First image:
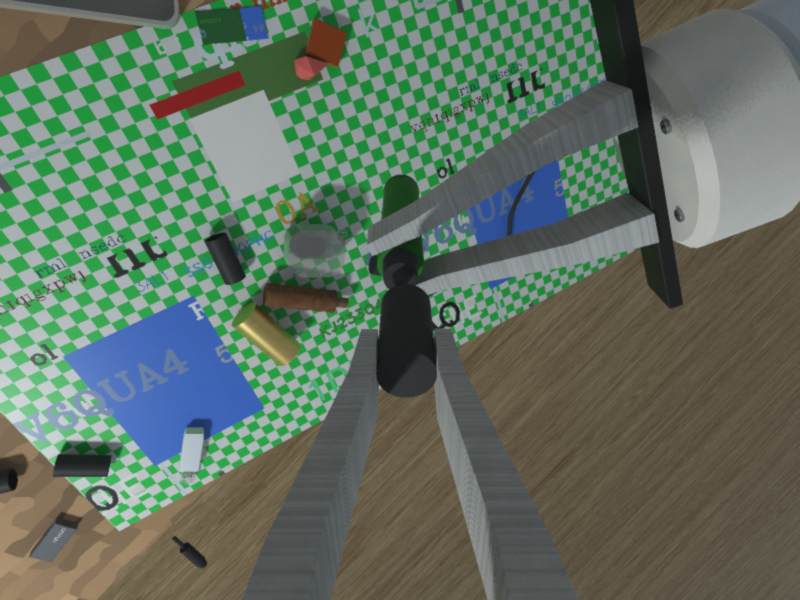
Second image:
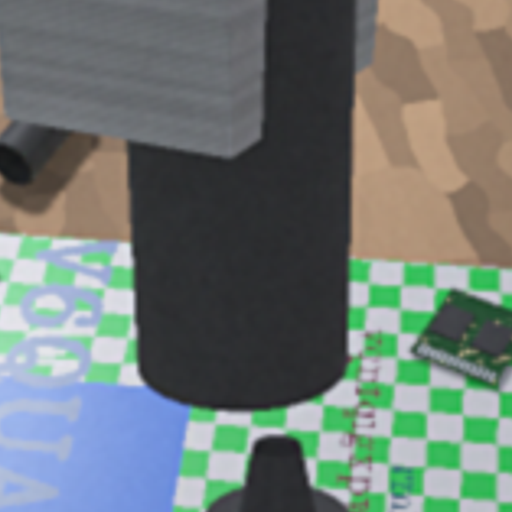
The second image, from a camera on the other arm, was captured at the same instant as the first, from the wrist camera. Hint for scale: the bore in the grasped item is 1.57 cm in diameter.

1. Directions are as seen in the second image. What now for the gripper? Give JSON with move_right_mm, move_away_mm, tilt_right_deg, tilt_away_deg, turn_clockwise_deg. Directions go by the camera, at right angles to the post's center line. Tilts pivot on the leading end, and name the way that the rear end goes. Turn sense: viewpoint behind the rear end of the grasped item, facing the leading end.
{"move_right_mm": 3.0, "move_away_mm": 0.9, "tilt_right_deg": 0, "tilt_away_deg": 0, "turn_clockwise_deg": 0}
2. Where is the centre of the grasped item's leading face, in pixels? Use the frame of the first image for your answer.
[405, 304]
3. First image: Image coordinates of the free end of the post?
[400, 288]
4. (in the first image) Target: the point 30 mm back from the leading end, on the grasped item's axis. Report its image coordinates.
[406, 355]
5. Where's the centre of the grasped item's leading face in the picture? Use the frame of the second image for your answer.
[242, 367]
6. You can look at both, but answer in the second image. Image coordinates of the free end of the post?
[277, 445]
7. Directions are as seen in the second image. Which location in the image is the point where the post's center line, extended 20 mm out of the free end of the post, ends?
[277, 234]
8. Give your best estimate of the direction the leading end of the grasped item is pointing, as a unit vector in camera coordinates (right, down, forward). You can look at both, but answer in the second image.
[0.00, 0.88, 0.48]
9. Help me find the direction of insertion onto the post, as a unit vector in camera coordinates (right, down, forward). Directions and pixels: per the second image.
[0.00, 0.88, 0.48]
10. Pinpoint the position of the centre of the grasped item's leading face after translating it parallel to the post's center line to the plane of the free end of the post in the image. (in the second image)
[243, 450]
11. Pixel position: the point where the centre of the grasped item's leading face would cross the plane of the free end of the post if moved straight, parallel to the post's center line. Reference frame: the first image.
[405, 293]
